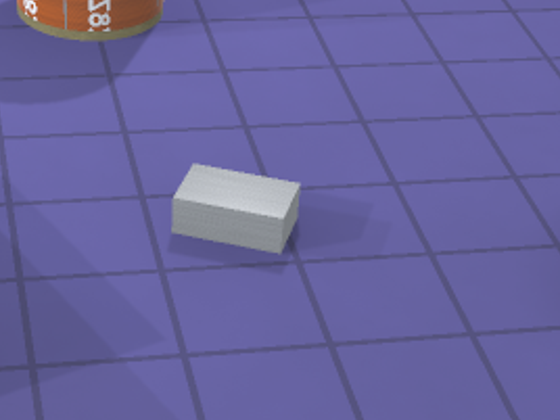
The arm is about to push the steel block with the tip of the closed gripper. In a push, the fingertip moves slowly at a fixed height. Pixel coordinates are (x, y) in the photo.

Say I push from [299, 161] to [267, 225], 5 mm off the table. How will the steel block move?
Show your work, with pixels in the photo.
In the photo, it goes mostly down.
The center of mass is at [236, 207]. Projected to the push's height, it's at [235, 215].
The push's line passes right of the center of mass.
Pushing down, right of the center of mass, turns it clockwise.
Answer: It slides, and turns clockwise by about 35° (seen from above).
